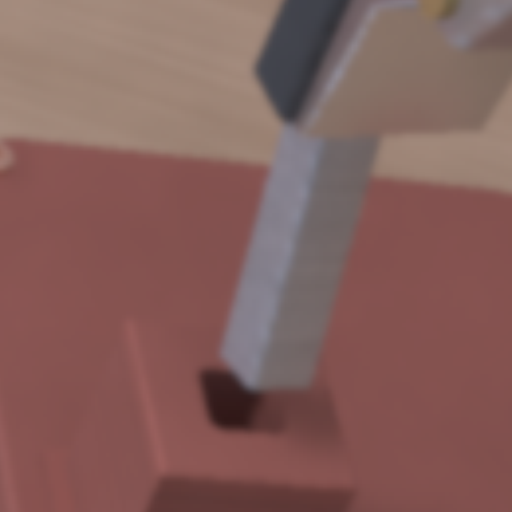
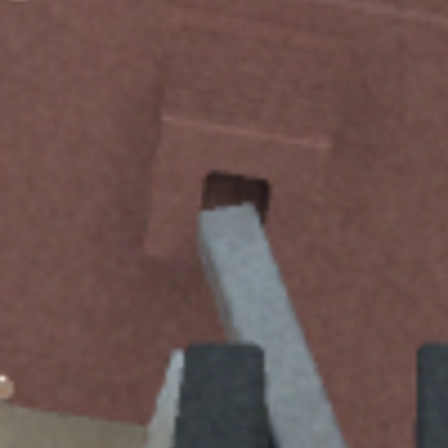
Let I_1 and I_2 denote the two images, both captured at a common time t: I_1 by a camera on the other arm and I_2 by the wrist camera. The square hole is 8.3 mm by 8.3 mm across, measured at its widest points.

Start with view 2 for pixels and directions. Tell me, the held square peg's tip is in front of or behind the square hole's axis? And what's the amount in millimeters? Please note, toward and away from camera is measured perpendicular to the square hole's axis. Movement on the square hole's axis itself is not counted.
Behind, 0.6 mm

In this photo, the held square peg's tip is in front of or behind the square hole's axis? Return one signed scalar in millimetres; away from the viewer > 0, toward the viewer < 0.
0.6

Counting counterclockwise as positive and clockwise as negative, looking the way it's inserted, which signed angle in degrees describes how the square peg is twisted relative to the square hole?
11.4°

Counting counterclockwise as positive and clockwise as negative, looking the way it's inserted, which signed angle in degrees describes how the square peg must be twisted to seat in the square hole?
-11.4°

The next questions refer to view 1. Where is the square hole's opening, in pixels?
(241, 401)

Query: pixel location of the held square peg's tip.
(265, 368)

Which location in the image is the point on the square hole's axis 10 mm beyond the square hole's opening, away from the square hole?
(273, 333)

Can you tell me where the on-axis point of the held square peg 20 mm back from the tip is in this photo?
(315, 191)

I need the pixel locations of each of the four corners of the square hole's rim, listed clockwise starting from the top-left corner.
(195, 367), (272, 373), (288, 435), (210, 429)

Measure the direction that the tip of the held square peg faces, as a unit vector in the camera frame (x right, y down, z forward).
[-0.22, 0.89, 0.39]

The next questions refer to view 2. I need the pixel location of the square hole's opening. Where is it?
(235, 202)

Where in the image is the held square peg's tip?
(227, 231)

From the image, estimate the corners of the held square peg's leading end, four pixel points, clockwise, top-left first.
(195, 212), (254, 202), (258, 250), (200, 260)

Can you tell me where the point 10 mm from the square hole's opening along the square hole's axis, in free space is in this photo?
(229, 251)

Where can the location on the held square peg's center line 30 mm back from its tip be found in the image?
(286, 397)

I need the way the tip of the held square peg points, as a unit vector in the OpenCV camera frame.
[-0.28, -0.70, 0.66]

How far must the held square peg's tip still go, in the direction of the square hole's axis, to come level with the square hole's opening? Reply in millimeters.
5.4 mm

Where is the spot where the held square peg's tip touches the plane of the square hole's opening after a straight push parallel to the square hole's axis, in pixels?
(230, 206)

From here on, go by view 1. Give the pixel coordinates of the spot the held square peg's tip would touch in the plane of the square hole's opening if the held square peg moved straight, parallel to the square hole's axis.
(248, 405)

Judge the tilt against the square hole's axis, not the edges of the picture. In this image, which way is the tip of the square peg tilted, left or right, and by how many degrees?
Right, 8.5 degrees

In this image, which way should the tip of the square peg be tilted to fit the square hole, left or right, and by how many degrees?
Left, 8.5 degrees
